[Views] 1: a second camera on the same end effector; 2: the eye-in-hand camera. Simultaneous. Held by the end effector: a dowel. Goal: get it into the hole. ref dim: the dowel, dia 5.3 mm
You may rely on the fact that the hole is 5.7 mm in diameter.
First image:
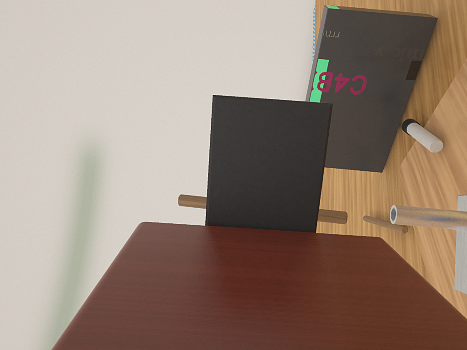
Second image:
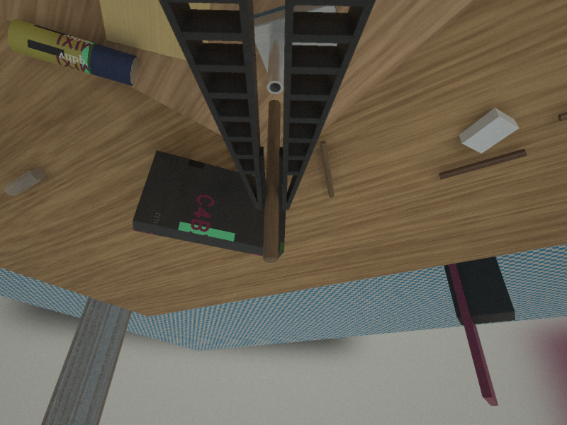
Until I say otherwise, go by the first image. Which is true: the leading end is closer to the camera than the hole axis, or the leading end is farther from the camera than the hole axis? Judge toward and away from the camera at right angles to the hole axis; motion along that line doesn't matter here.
closer
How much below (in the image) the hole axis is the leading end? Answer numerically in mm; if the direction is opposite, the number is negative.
3.4
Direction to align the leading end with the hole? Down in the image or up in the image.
up
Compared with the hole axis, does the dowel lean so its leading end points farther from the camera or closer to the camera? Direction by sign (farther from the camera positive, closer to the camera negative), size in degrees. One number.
-4
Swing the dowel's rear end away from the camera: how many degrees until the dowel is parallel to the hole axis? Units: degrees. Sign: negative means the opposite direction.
-4
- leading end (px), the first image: (346, 218)
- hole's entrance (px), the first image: (393, 214)
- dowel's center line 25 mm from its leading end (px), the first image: (286, 211)
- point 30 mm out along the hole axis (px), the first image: (324, 208)
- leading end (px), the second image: (274, 103)
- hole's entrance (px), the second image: (275, 87)
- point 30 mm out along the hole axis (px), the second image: (273, 132)
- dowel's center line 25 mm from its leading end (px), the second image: (273, 149)
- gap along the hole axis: 22.2 mm
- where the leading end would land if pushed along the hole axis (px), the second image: (276, 70)
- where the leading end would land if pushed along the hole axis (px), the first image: (401, 223)
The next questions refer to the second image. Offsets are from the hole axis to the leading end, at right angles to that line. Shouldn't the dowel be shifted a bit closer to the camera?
No
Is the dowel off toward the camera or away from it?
toward
